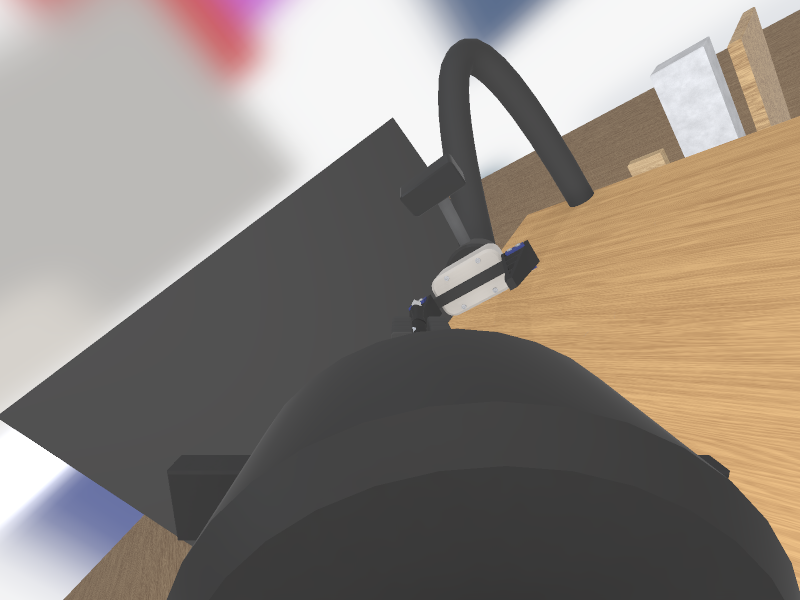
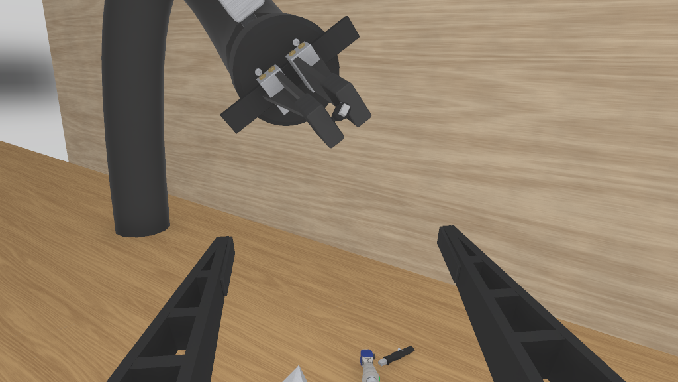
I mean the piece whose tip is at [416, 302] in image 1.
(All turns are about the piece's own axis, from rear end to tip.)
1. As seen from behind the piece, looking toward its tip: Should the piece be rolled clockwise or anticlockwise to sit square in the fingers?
anticlockwise

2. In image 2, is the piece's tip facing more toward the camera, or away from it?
toward

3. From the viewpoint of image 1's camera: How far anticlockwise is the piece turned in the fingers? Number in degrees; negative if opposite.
-26

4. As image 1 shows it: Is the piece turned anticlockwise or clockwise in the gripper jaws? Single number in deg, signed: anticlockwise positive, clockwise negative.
-26
